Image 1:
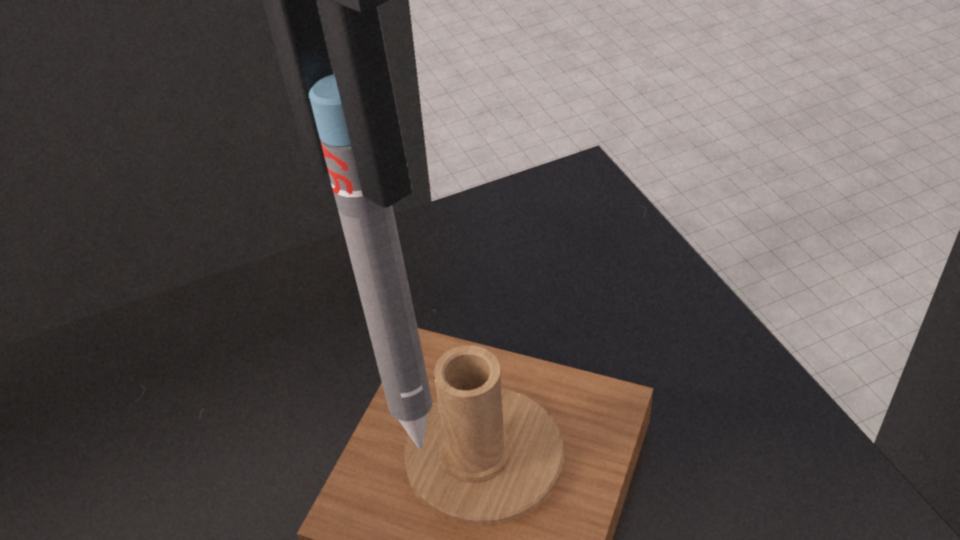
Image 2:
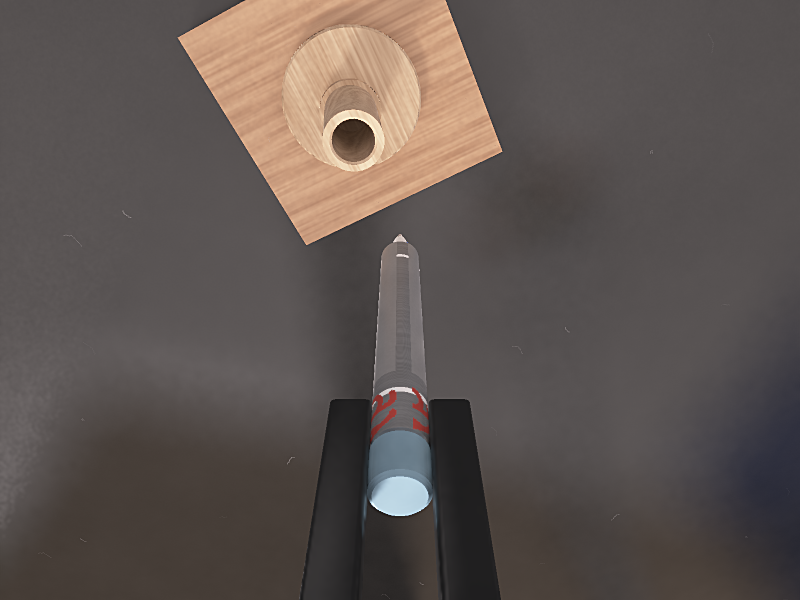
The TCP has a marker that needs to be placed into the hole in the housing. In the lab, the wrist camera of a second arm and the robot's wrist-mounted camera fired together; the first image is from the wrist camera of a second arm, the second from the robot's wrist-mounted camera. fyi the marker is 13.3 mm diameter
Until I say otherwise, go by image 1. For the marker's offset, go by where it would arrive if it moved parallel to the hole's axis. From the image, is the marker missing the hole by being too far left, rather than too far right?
Yes
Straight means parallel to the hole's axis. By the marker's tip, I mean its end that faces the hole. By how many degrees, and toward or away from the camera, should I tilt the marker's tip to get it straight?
4.8 degrees, away from the camera.
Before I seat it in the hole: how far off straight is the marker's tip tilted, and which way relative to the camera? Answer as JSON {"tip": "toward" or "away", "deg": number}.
{"tip": "toward", "deg": 4.8}
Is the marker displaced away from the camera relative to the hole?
No
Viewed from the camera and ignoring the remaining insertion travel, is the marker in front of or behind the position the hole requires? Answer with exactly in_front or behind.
in_front
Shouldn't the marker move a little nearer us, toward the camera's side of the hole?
No
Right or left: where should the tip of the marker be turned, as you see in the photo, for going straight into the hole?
left
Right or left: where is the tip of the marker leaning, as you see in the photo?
right
